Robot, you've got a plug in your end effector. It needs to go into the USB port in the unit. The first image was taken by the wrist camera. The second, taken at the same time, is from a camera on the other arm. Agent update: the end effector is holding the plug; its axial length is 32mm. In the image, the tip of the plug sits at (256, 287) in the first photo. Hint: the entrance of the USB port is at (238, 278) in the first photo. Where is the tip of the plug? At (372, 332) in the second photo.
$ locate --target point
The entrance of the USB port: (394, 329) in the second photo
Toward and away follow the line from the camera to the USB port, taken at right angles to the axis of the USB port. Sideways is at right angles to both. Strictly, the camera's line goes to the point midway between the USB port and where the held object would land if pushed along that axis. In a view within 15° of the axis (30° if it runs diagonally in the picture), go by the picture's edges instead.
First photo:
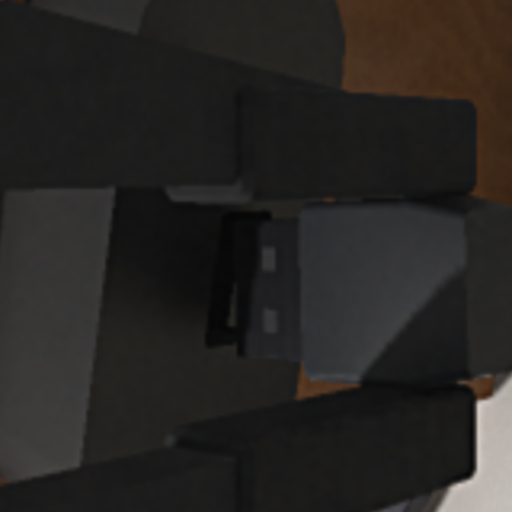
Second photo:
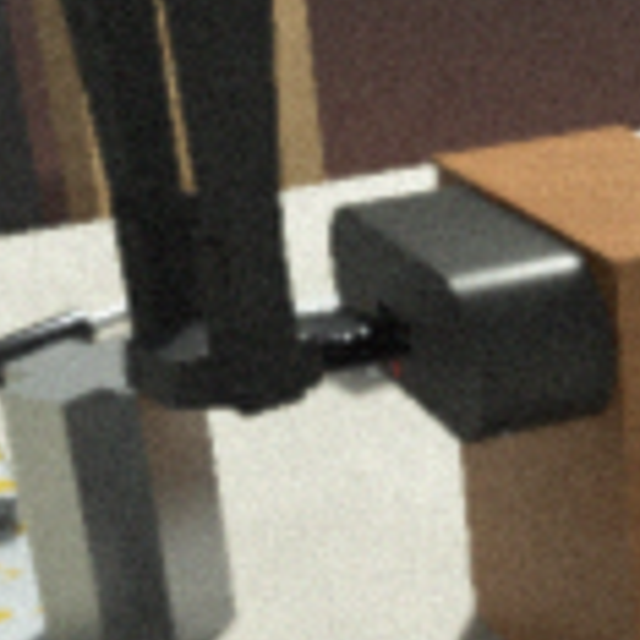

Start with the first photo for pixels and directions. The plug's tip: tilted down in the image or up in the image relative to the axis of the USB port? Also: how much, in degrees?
12° down

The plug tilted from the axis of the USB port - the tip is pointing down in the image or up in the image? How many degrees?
12° down

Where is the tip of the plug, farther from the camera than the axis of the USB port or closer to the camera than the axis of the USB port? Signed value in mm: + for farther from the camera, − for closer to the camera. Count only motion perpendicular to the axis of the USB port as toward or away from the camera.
-0.2

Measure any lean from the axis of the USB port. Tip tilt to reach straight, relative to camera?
11° toward the camera.

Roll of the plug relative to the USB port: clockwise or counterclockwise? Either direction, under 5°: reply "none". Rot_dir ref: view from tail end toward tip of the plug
none
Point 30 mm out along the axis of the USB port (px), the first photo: (477, 377)
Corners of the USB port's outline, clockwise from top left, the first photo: (222, 212), (272, 209), (254, 341), (203, 349)
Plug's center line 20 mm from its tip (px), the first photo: (397, 289)
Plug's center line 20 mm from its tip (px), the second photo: (235, 358)
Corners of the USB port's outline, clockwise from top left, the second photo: (376, 297), (409, 323), (413, 362), (380, 334)
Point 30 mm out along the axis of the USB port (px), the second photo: (164, 374)
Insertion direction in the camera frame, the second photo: [0.91, -0.22, 0.36]
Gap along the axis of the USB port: 2.9 mm
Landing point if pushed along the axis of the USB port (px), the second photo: (394, 327)
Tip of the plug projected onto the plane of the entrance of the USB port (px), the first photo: (236, 278)

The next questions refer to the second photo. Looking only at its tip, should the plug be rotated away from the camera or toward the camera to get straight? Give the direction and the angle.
Toward the camera, 16°

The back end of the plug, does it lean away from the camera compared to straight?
No
